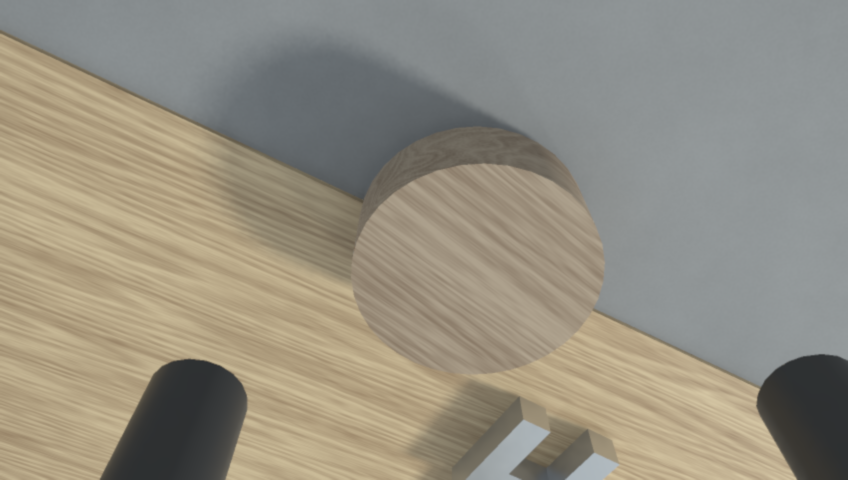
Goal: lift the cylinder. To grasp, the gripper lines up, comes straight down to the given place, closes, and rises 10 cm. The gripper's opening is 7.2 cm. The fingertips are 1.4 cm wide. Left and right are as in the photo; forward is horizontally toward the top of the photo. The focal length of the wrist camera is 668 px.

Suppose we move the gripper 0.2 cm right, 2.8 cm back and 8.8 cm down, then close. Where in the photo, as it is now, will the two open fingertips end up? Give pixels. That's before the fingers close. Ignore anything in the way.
(343, 242) and (603, 240)

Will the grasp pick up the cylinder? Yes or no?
Yes
